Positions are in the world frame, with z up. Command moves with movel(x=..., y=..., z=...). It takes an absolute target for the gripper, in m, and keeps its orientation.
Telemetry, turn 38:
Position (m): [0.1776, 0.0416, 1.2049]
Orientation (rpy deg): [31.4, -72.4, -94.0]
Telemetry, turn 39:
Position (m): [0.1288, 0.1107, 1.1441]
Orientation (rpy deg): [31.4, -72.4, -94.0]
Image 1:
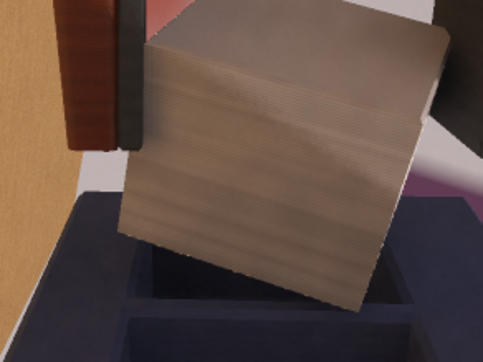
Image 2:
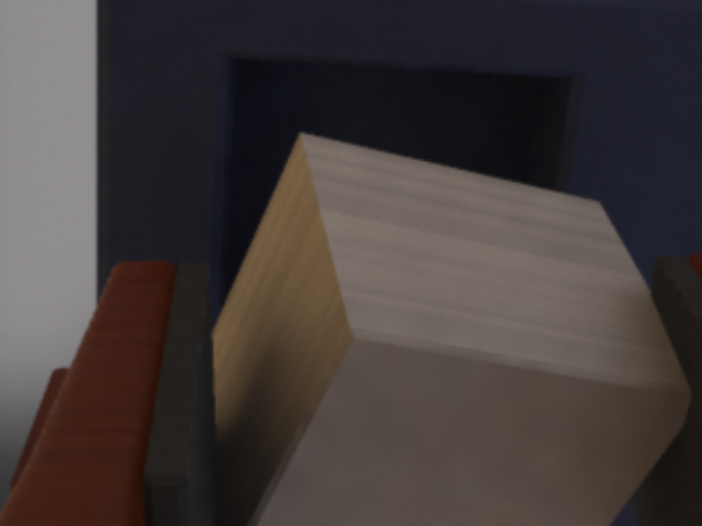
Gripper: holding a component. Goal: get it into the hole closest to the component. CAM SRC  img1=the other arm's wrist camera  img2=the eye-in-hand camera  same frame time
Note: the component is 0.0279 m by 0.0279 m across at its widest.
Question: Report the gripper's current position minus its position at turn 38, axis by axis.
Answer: [-0.0488, 0.0691, -0.0608]
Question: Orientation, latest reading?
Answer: [31.4, -72.4, -94.0]
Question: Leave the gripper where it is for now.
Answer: movel(x=0.1288, y=0.1107, z=1.1441)
